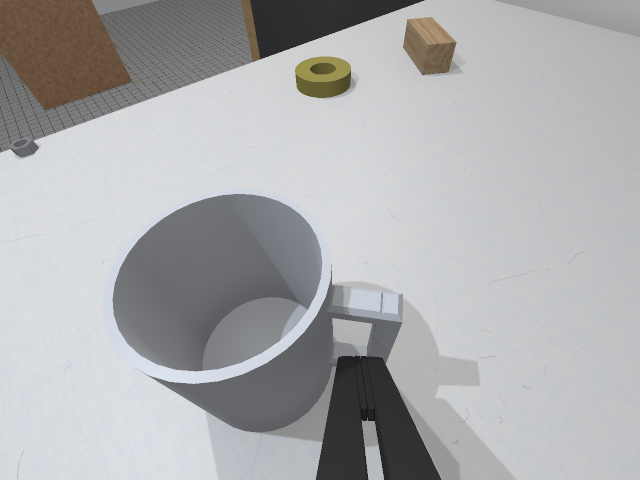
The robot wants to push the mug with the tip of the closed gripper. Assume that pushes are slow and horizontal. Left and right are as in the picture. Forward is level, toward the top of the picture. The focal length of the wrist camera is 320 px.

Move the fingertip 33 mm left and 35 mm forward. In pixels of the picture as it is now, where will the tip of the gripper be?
[284, 288]

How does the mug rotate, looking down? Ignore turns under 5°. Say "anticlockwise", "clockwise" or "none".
anticlockwise
